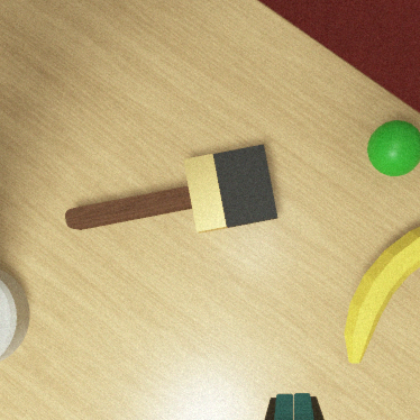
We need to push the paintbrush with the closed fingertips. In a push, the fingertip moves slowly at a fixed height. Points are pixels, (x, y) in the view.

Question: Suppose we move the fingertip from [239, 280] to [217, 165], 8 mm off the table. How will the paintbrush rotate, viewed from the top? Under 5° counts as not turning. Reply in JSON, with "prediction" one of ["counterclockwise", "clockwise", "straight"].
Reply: {"prediction": "counterclockwise"}
